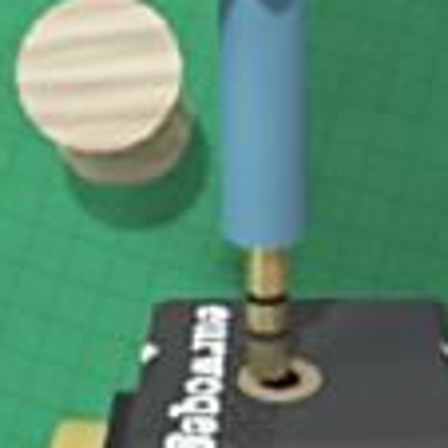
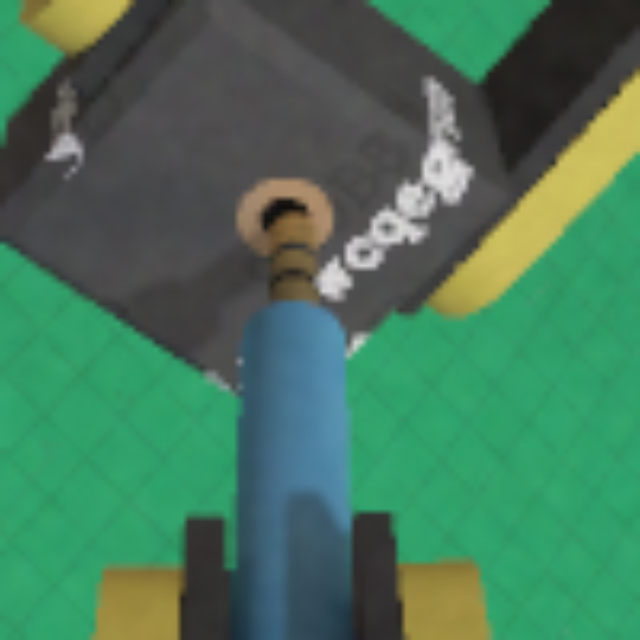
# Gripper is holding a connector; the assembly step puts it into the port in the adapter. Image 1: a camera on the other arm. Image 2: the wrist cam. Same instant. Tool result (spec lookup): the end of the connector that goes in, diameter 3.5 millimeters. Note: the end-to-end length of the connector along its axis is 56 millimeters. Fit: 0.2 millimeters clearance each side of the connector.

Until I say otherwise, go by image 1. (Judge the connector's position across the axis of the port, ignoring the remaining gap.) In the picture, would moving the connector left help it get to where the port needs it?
No
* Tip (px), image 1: [268, 374]
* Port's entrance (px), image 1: [279, 379]
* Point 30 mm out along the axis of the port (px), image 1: [275, 54]
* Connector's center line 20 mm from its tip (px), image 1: [264, 163]
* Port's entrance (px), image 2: [285, 218]
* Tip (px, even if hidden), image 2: [294, 229]
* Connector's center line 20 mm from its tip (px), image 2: [293, 396]
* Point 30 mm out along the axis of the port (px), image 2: [291, 473]
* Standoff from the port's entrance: 0.04 cm
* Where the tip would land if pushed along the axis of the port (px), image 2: [293, 227]
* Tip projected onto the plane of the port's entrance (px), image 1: [268, 378]
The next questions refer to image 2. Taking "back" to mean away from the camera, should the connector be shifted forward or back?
forward
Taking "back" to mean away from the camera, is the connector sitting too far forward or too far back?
too far back
